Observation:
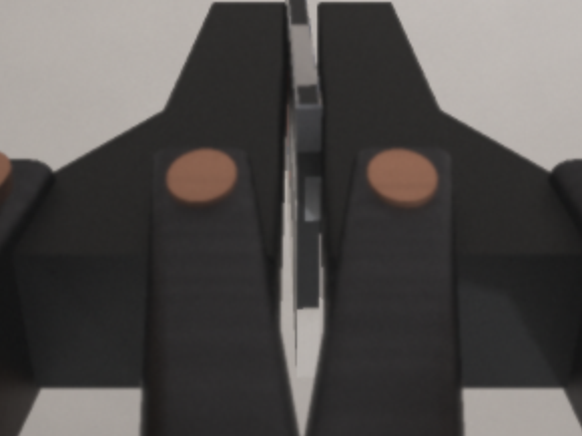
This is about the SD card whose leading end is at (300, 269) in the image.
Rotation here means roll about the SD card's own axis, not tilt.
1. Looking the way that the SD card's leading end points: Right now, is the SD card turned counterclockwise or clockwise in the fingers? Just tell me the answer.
counterclockwise
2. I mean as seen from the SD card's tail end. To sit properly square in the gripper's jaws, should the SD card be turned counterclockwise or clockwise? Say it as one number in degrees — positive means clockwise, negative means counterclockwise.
+4
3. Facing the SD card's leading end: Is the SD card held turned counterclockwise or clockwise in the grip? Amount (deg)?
clockwise, 4°
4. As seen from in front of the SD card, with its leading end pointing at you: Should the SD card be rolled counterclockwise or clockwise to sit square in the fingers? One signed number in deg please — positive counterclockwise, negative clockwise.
+4
